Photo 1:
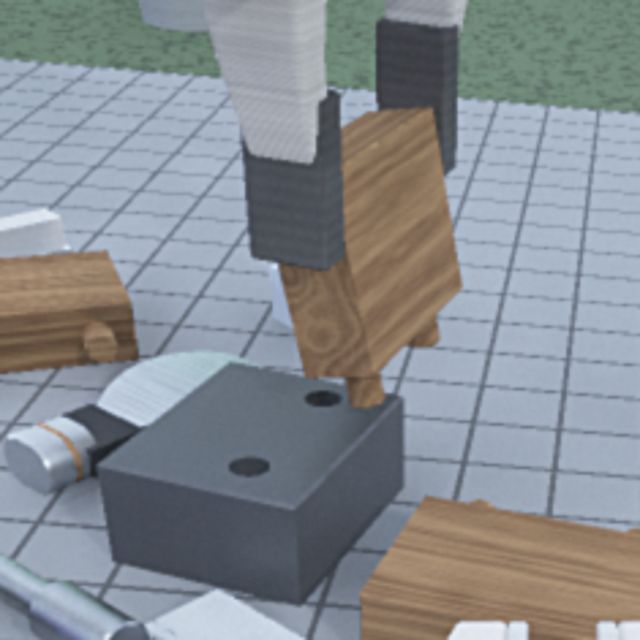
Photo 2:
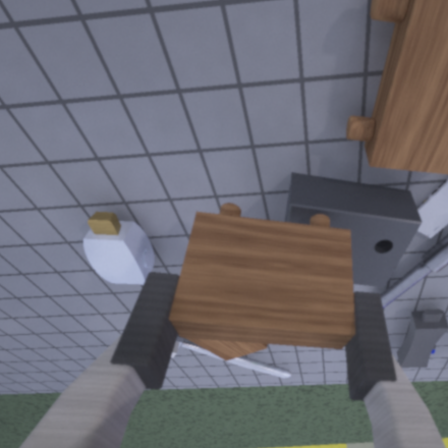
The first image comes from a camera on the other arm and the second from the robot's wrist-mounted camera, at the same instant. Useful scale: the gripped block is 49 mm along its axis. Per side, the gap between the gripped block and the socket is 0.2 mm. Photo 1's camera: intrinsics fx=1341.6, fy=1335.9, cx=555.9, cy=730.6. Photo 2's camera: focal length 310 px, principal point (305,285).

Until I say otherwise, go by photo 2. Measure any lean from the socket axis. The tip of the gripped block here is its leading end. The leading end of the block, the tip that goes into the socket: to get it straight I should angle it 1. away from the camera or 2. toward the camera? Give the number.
1
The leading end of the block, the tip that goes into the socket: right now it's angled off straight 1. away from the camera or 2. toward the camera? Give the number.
2
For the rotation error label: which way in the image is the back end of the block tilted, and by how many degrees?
Left, 2.2°
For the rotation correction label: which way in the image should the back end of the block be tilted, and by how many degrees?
Right, 2.2°
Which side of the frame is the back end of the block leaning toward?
Left
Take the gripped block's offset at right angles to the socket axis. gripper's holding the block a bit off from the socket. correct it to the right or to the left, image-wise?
to the right
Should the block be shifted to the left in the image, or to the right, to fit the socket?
It should be shifted to the right.
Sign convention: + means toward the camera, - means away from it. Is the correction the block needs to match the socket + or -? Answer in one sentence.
The correction is -.
